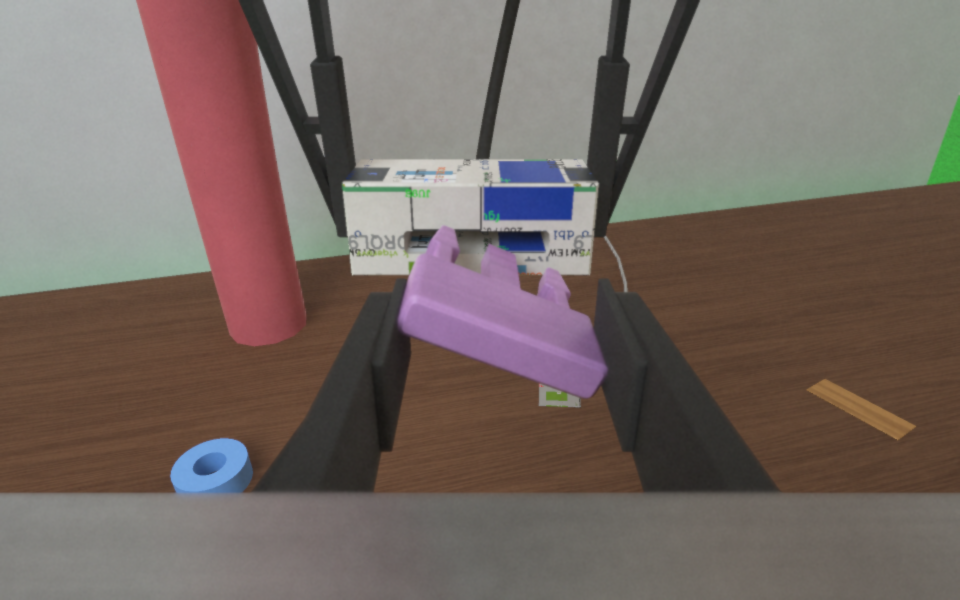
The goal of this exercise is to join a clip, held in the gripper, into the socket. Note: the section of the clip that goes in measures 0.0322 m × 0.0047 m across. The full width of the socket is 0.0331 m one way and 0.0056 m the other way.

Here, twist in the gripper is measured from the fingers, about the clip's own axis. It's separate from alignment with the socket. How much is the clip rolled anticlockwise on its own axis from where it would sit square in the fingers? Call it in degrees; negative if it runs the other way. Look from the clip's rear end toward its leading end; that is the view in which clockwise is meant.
-23

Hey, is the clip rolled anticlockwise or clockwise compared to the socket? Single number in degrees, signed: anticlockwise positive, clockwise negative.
-23

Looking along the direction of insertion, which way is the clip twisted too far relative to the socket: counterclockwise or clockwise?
clockwise

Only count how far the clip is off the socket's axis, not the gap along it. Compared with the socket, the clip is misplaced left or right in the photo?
Right

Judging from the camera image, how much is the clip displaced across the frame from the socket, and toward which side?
4.7 mm toward the right

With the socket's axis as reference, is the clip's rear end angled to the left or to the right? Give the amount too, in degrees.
0 degrees

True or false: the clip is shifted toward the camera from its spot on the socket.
False

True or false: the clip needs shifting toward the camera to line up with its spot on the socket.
True

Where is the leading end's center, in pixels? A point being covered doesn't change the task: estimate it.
(497, 257)

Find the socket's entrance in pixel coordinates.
(476, 242)

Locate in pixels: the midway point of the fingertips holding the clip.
(501, 316)

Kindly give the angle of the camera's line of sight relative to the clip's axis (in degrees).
22 degrees

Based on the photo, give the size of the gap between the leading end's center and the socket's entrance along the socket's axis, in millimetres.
2.4 mm

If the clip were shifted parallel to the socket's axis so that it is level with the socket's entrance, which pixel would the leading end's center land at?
(497, 253)
